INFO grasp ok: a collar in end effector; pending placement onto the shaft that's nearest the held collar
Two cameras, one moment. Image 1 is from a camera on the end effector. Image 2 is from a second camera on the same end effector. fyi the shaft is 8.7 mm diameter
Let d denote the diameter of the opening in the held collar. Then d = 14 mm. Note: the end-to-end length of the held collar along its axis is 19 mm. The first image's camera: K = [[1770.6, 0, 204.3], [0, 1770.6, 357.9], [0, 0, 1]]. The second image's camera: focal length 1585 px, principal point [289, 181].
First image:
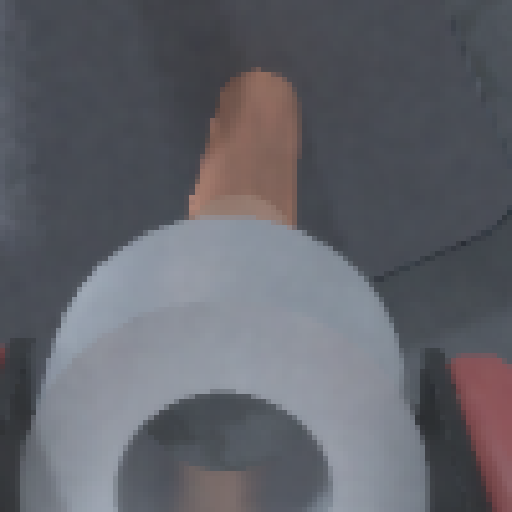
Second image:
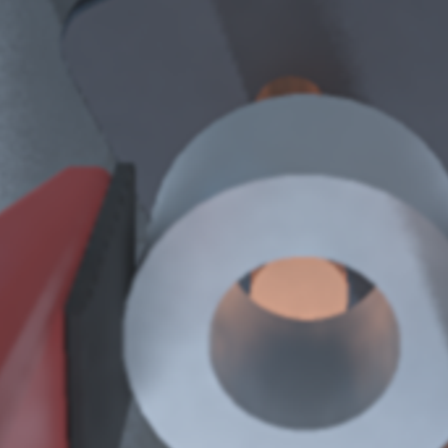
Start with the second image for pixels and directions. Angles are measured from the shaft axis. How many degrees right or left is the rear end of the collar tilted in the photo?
2° left.

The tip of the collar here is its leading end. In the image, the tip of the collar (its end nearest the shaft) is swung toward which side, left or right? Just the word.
right

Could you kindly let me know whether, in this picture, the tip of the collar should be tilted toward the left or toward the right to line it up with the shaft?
The tip should be tilted toward the left.

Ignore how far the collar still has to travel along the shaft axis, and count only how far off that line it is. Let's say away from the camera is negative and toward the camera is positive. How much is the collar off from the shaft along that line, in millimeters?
+8.4 mm

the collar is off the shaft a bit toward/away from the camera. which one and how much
toward, 8.4 mm

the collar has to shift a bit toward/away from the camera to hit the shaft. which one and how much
away, 8.4 mm

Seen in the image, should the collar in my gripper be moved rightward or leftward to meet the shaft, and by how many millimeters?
Leftward, 1.0 mm
